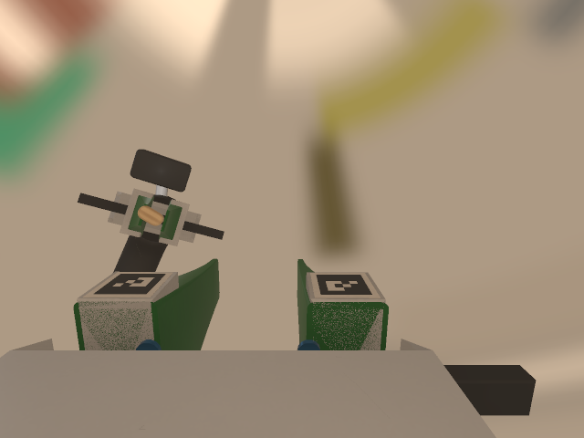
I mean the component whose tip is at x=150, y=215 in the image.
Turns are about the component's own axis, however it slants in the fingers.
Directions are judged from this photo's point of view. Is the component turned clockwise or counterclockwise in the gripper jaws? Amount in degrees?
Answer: Clockwise, 17°
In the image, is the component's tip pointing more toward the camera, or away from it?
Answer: Toward
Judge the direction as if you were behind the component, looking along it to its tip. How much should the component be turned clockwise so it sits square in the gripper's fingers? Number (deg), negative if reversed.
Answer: 17
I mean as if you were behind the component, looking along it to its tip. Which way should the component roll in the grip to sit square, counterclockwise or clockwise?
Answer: Clockwise
